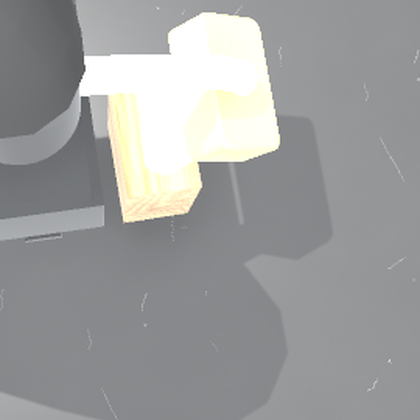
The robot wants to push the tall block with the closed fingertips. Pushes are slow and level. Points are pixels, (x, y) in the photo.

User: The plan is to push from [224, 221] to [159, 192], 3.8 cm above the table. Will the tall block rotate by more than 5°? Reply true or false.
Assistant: true

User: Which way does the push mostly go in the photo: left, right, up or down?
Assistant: left
